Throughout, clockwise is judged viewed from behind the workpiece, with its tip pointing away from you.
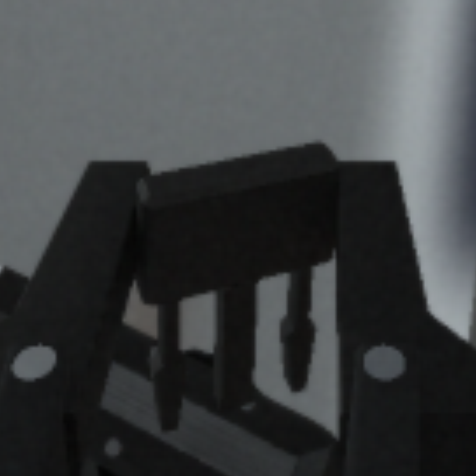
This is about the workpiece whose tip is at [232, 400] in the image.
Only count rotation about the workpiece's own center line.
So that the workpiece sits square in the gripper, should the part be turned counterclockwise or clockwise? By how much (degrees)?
23 degrees clockwise
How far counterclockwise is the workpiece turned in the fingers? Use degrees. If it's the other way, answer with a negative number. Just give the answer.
+23
